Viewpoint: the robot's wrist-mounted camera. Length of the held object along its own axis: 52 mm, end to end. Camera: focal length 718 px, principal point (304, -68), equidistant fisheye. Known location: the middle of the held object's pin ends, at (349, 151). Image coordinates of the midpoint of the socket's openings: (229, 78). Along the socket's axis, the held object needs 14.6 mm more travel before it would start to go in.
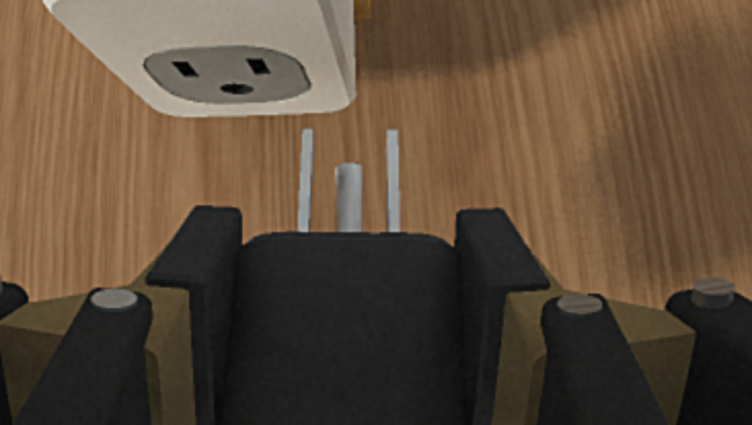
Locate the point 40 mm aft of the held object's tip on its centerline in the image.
(344, 402)
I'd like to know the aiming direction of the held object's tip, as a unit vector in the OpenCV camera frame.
[0.05, -0.73, 0.68]
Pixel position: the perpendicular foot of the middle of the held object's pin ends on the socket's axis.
(225, 159)
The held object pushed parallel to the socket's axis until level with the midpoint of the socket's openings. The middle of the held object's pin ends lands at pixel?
(347, 67)
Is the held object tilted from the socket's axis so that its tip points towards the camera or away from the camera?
Away
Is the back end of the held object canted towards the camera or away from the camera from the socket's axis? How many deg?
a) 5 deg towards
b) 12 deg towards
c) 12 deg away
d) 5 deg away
b
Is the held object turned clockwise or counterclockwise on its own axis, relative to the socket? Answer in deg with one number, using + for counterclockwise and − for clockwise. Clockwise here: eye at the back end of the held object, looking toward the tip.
-6
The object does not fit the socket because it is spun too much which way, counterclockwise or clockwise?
clockwise
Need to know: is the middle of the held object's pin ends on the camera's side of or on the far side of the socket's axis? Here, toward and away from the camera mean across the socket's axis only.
Camera's side
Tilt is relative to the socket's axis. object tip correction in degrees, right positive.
-3
